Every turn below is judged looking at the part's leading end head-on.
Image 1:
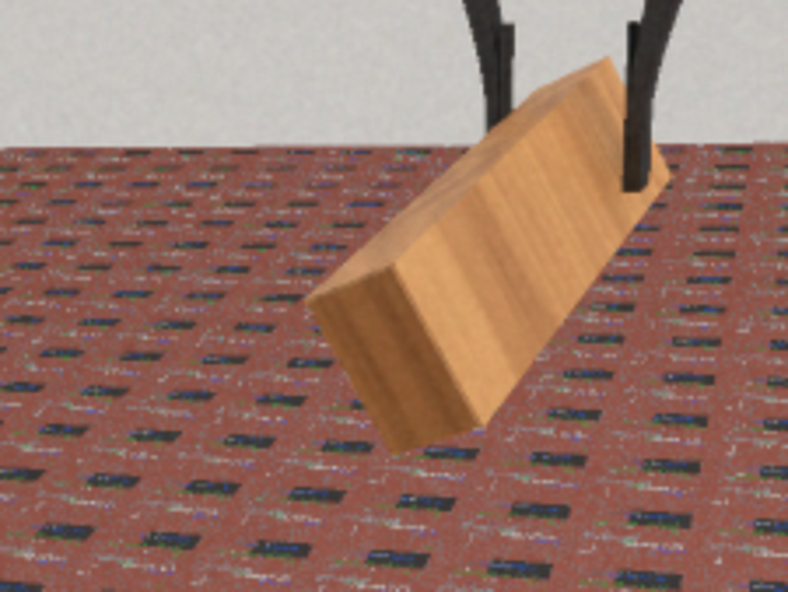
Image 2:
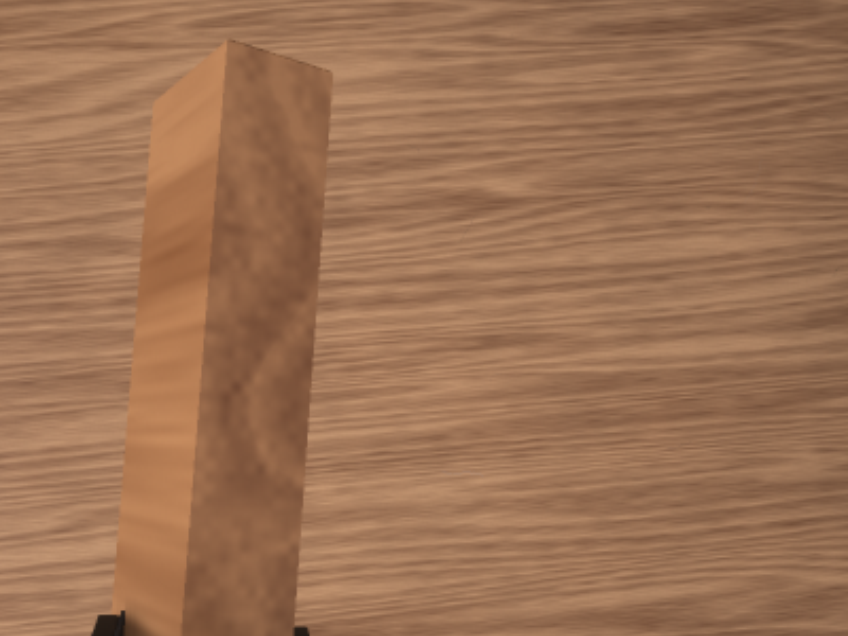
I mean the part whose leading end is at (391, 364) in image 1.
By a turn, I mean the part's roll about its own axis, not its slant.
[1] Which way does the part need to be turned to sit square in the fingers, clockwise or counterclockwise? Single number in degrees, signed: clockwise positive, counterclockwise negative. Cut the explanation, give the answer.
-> 25
